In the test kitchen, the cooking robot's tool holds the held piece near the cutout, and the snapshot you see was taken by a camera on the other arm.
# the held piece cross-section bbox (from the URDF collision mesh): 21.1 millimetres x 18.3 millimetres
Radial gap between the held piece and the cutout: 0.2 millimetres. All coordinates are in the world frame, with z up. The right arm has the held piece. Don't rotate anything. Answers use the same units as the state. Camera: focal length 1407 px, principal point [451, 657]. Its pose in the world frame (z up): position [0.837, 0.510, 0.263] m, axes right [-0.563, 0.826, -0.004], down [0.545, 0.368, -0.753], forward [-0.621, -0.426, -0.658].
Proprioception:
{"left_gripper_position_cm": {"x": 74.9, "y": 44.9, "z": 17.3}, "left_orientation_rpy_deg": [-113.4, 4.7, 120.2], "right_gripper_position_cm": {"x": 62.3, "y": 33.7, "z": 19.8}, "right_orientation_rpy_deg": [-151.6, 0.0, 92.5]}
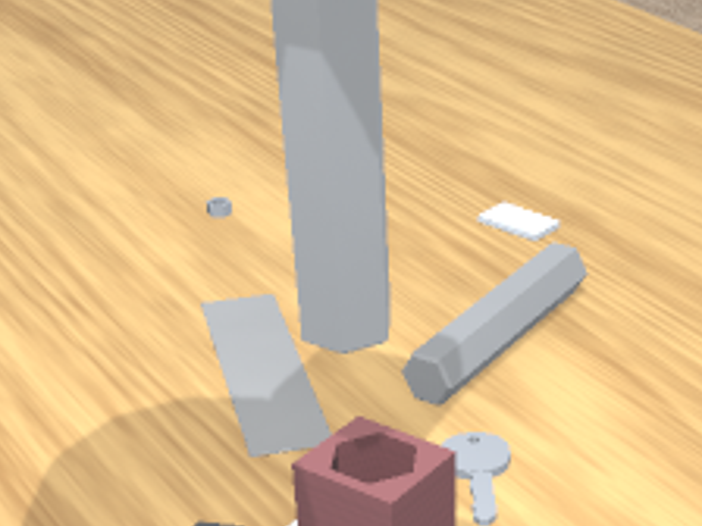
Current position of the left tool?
{"x": 74.9, "y": 44.9, "z": 17.3}
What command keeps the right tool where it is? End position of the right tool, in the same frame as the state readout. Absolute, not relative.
{"x": 62.3, "y": 33.7, "z": 19.8}
